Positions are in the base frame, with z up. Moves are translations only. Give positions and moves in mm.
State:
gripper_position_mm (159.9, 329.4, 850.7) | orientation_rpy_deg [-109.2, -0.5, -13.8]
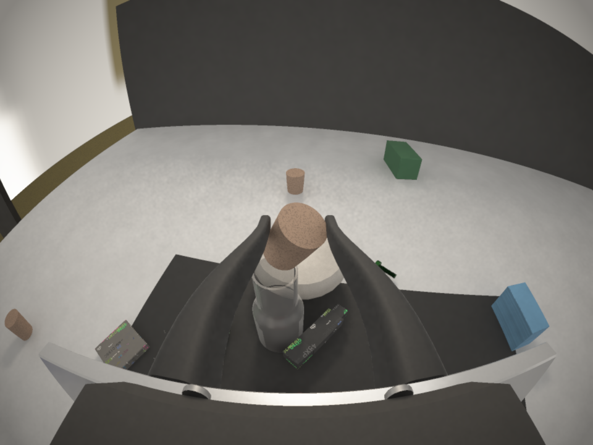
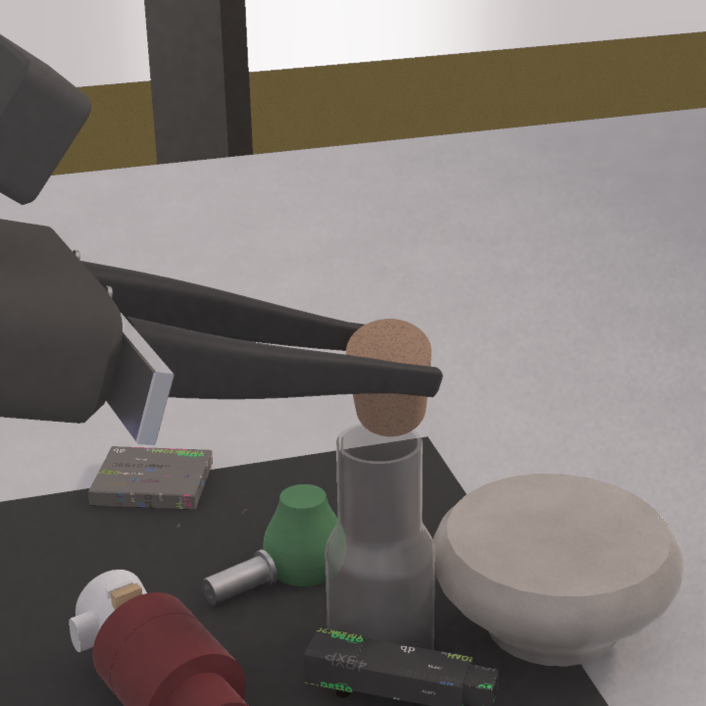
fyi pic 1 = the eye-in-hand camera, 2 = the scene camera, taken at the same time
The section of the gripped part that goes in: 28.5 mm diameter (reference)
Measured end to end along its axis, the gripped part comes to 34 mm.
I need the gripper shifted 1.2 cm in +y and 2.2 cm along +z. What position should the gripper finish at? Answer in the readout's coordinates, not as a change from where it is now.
(159.9, 341.4, 872.7)
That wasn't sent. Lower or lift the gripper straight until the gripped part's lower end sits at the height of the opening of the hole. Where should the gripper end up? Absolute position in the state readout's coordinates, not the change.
(159.9, 329.4, 833.9)
